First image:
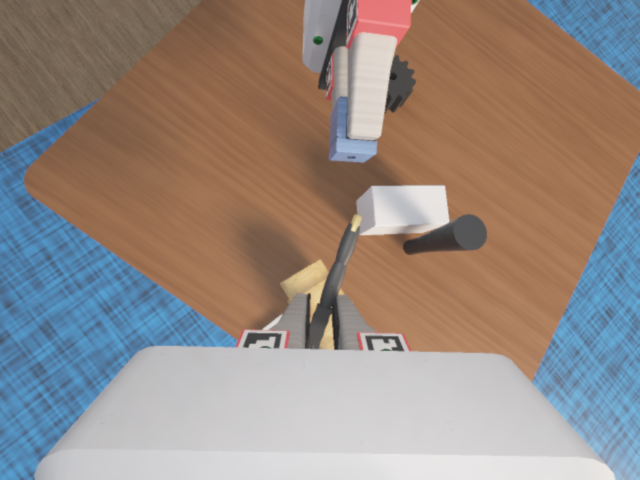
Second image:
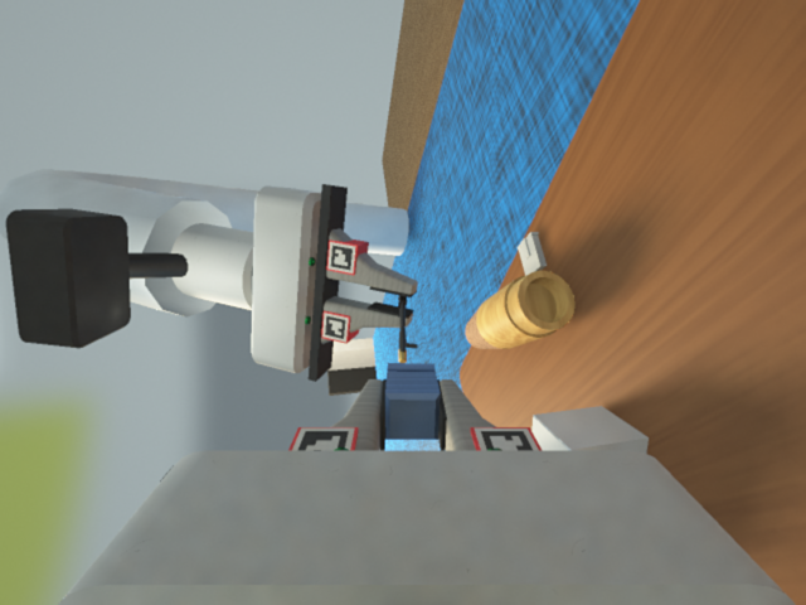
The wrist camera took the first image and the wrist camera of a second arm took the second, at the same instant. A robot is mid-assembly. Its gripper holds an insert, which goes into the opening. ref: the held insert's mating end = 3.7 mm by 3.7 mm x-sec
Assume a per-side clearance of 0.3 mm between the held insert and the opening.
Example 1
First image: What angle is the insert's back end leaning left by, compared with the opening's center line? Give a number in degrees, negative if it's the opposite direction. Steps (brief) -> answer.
Tip at [358, 215]
50 mm back along its center line: [321, 317]
If it were straight, that would be at [353, 321]
The difference has a component of 32.7 px left
At about 2.15 px/mm, that's 32.7 / 2.15 = 15.2 mm
Its back end leans asin(15.2 / 50) = 18° that way, so its tip points right
=> 18
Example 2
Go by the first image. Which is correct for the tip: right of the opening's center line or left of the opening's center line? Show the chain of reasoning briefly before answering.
Tip at [358, 215], opening at [351, 157]
Gap along the axis ≈ 26.8 mm
Pushed straight in, it lands at [360, 156]
Its miss has a component of 9.2 px right
Scale that way ≈ 2.18 px/mm
Offset = 9.2 / 2.18 = 4.2 mm
=> right
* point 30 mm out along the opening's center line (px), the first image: [348, 222]
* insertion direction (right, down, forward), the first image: [0.03, -1.00, -0.05]
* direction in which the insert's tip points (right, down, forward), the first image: [0.34, -0.94, 0.00]
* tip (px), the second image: [402, 361]
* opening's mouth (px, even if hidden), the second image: [410, 383]
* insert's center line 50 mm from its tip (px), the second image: [402, 300]
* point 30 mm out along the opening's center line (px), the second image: [409, 351]
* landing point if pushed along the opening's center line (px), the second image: [402, 391]
